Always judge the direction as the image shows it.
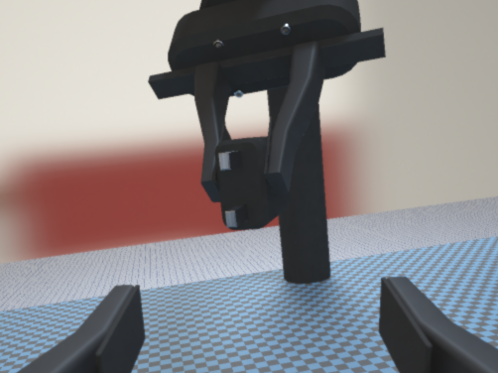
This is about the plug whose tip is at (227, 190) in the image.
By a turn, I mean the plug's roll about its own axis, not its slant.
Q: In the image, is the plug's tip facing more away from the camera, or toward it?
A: Toward
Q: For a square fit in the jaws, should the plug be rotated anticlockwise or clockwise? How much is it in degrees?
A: 2° anticlockwise
